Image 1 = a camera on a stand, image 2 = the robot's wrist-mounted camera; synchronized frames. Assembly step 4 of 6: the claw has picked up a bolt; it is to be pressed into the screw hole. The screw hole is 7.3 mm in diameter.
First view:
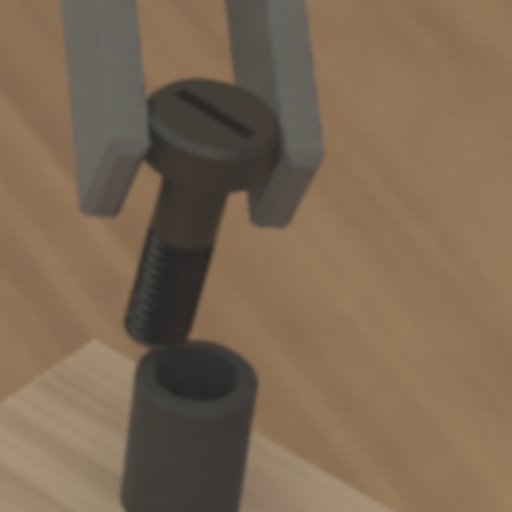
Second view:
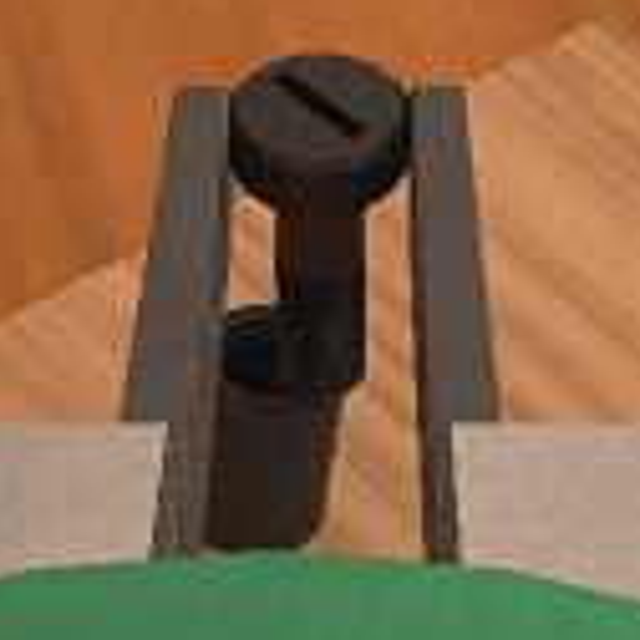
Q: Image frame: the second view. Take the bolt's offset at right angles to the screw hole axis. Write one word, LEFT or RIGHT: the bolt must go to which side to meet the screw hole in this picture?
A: LEFT
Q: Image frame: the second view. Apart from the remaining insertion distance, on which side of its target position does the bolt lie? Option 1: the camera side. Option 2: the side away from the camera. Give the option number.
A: 1
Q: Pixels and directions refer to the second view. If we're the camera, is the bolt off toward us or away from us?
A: toward us
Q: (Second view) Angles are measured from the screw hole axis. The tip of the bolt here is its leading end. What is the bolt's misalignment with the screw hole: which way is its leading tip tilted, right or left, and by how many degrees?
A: Right, 7 degrees
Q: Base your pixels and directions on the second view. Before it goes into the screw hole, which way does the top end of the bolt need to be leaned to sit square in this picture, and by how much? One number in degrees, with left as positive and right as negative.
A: -7°
